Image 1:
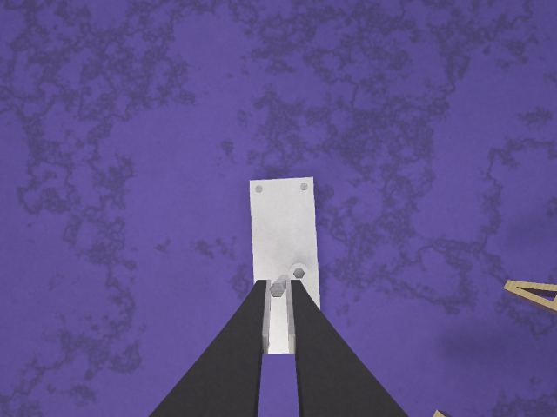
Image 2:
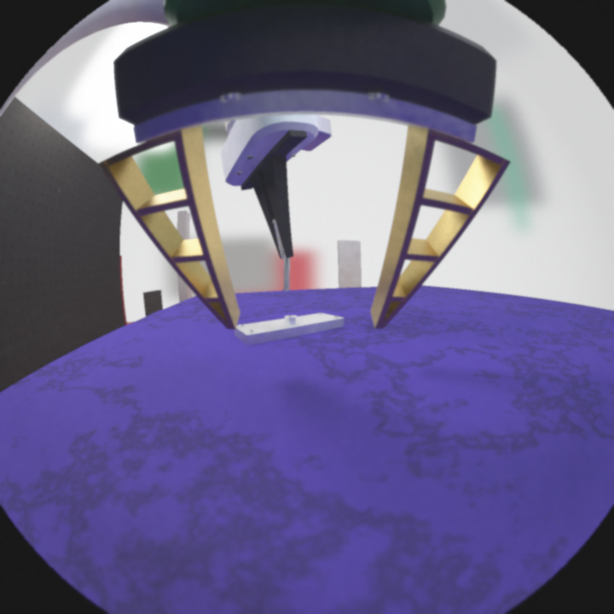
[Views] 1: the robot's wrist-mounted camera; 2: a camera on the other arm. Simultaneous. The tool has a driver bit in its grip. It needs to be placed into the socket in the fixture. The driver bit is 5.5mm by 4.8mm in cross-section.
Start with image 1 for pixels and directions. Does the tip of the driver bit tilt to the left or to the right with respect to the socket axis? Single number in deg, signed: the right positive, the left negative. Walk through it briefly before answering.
Tip at [284, 279]
30 mm back along its center line: [279, 286]
If it were straight, that would be at [284, 293]
The difference has a component of 4.5 px to the left
At about 2.62 px/mm, that's 4.5 / 2.62 = 1.7 mm
Its rear end leans asin(1.7 / 30) = 3° that way, so its tip points to the right
=> 3

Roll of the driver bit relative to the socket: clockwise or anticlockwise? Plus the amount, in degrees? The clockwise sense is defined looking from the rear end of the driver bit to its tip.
3° clockwise

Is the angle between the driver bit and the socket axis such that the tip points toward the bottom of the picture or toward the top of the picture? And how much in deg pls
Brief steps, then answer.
Tip at [284, 279]
30 mm back along its center line: [279, 286]
If it were straight, that would be at [284, 293]
The difference has a component of 6.7 px toward the top of the picture
At about 2.64 px/mm, that's 6.7 / 2.64 = 2.5 mm
Its rear end leans asin(2.5 / 30) = 5° that way, so its tip points toward the bottom of the picture
=> 5° down

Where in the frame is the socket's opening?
[299, 273]

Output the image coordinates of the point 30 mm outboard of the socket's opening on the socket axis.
[301, 283]

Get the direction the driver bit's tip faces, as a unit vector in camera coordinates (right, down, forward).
[0.08, 0.12, 0.99]

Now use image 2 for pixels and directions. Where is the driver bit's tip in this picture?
[286, 290]

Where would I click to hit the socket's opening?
[290, 316]

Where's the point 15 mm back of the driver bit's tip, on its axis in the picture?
[286, 274]

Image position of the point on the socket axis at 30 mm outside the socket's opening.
[289, 282]

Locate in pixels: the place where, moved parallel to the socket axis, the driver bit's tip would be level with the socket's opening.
[287, 315]

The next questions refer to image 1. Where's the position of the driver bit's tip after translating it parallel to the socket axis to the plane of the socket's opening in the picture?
[284, 272]

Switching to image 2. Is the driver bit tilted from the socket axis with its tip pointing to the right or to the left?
left

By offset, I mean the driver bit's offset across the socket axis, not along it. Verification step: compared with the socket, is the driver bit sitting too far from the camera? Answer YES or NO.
YES
